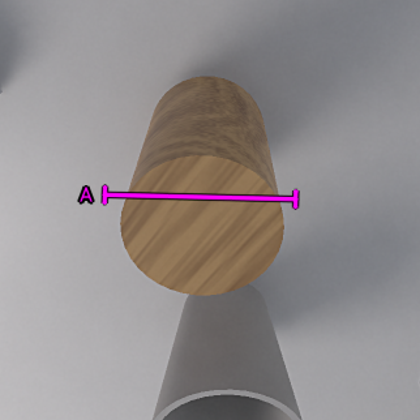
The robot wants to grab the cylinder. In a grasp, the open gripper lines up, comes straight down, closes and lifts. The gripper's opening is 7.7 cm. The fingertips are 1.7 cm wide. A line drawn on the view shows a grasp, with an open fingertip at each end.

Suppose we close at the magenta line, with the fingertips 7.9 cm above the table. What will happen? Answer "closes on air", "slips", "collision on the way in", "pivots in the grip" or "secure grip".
secure grip
